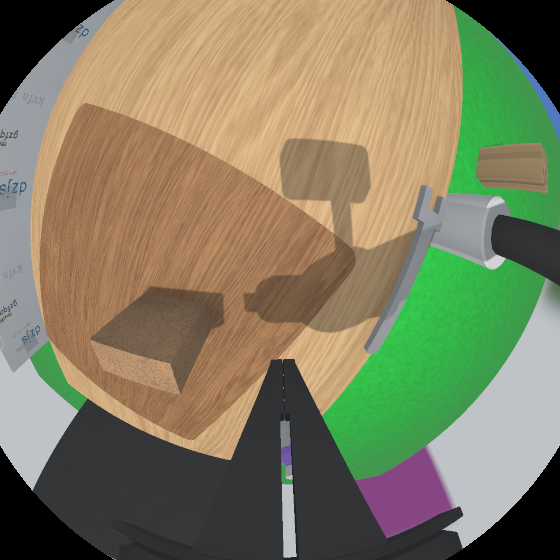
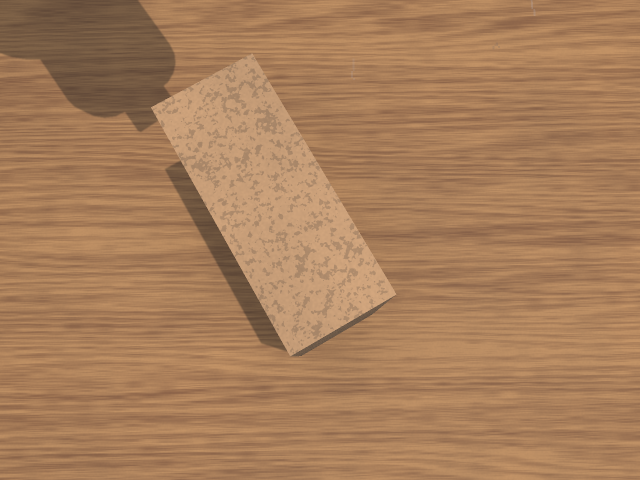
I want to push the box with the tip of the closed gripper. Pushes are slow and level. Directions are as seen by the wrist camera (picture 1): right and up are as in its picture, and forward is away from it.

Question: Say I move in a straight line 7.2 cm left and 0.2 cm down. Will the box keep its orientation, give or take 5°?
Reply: Yes.
